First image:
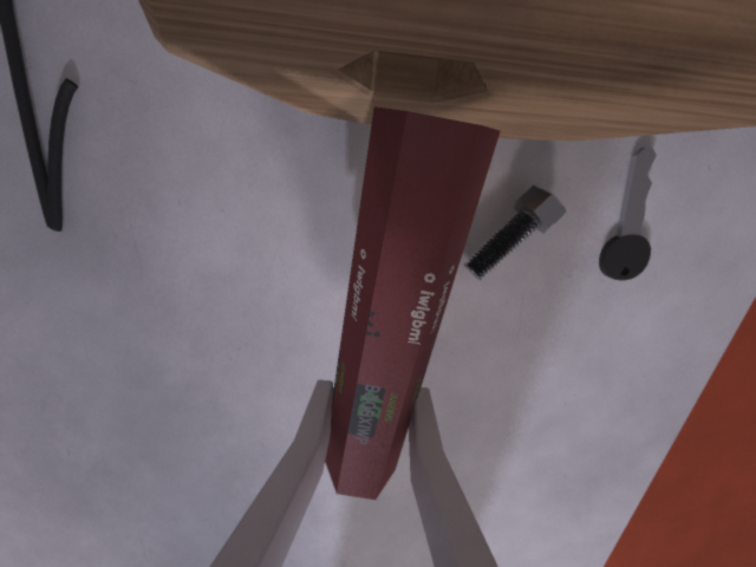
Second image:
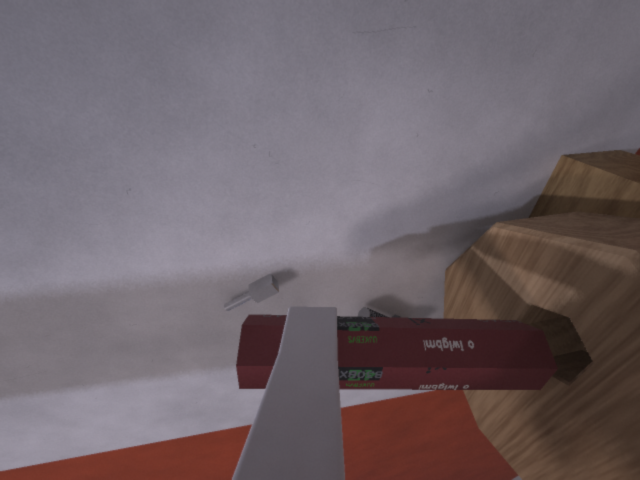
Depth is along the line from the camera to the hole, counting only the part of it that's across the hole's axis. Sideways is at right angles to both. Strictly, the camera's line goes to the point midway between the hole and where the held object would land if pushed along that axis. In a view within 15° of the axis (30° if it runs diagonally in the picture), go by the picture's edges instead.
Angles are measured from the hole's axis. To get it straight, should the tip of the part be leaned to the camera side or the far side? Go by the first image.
Lean it 9° to the far side.
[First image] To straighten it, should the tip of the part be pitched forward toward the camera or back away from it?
The tip should be pitched back away from the camera.
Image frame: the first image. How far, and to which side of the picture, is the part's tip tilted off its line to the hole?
6° to the right
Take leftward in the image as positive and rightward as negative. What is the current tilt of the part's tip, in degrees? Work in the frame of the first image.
-6°
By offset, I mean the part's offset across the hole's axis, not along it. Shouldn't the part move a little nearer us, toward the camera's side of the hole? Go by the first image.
Yes
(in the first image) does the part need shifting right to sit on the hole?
no
